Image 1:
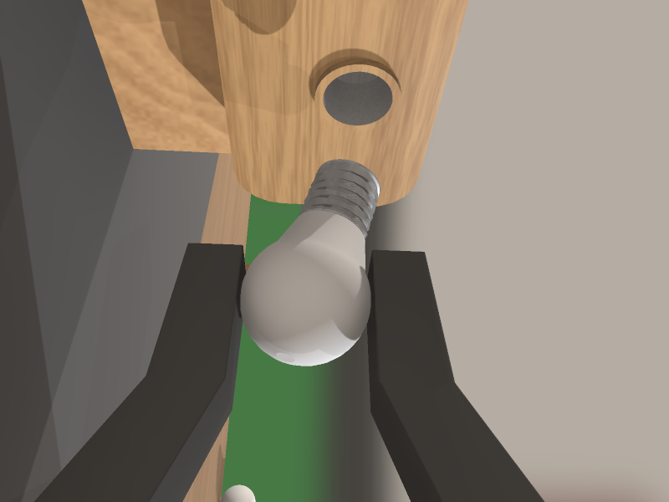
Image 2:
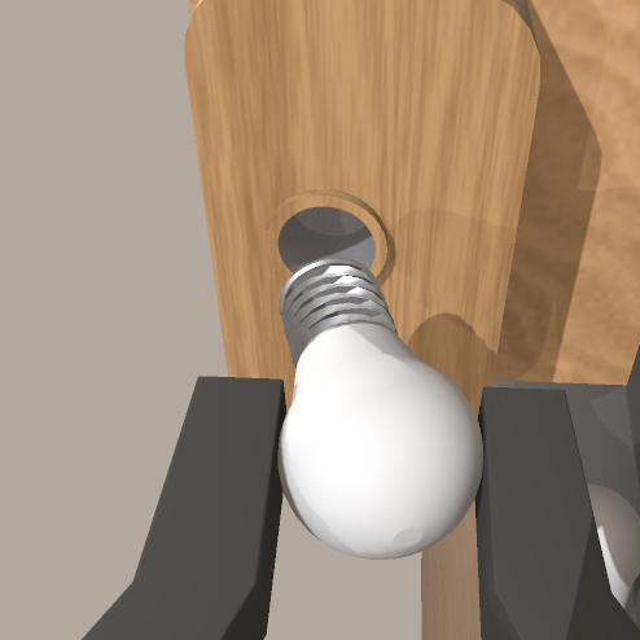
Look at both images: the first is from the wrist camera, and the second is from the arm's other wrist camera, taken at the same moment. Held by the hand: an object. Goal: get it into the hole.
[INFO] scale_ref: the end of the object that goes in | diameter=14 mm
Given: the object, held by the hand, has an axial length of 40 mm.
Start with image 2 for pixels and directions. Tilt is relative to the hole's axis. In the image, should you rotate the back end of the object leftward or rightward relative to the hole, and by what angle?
Leftward, 15.7°
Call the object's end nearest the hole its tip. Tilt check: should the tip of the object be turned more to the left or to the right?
right
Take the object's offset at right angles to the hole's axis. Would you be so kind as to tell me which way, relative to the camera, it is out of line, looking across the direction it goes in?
Toward the camera
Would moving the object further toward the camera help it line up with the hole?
No
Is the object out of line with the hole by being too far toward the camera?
Yes
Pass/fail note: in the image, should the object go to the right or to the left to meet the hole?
To the left
